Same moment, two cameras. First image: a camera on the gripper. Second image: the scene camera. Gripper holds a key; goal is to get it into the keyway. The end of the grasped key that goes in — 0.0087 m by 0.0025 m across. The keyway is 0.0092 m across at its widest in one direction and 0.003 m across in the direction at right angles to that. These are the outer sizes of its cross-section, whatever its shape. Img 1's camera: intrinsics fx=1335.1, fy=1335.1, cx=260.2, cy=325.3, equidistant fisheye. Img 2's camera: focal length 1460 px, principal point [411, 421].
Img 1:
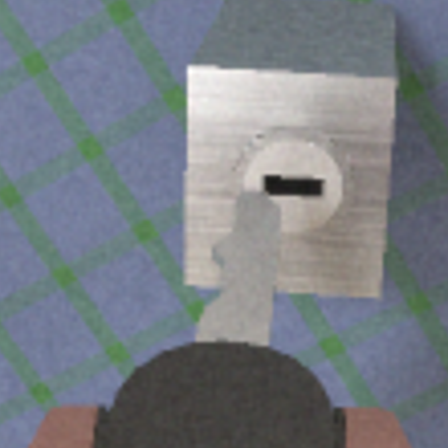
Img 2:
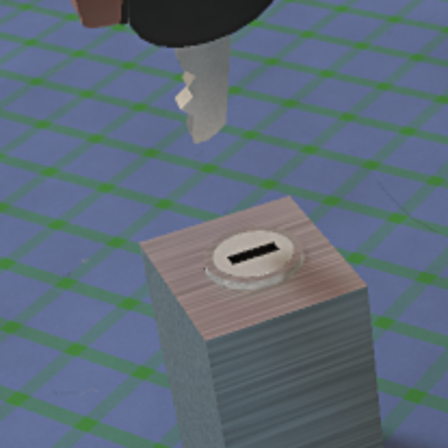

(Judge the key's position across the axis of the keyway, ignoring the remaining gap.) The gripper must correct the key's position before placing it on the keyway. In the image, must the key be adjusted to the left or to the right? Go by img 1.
To the right
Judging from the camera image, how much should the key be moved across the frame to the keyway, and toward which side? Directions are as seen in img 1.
5.5 mm toward the right
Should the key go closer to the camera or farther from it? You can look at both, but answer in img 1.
Farther
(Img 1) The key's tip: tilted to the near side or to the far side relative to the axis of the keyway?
Near side
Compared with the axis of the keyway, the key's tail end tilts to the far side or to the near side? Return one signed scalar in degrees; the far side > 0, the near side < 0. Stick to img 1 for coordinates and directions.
25.3
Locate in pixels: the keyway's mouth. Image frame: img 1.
[293, 186]
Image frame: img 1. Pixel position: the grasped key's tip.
[250, 196]
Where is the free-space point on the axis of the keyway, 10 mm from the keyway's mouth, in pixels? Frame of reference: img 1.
[289, 209]
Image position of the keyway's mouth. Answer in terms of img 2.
[253, 253]
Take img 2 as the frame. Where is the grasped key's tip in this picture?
[199, 136]
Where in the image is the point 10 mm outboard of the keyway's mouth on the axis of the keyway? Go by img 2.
[245, 205]
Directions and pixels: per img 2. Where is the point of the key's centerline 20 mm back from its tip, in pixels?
[201, 58]
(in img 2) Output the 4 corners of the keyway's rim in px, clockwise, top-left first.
[226, 257], [273, 241], [280, 249], [232, 265]
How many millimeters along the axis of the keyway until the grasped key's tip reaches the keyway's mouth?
22.3 mm
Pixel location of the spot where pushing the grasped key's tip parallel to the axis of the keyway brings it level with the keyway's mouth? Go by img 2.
[218, 244]
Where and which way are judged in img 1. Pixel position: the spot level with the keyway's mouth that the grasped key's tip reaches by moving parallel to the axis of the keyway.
[264, 145]
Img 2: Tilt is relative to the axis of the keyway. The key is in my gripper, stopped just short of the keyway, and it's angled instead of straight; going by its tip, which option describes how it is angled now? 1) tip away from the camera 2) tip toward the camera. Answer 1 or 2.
1
